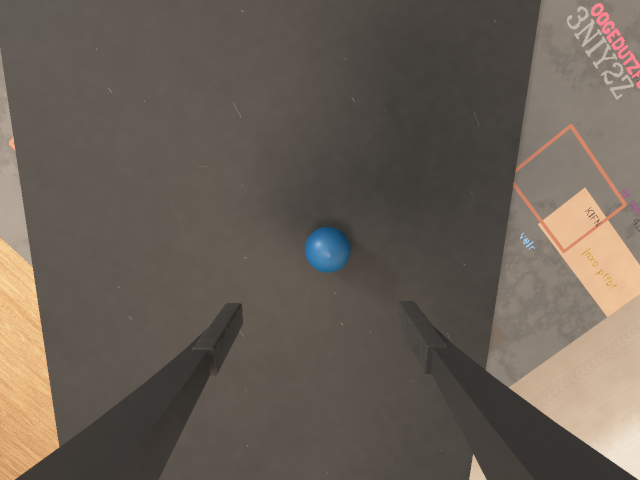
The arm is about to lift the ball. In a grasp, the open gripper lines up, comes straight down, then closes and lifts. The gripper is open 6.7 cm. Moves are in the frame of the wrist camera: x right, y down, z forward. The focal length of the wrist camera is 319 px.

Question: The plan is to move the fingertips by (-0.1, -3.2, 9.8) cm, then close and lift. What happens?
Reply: It's held firmly, and lifts cleanly.
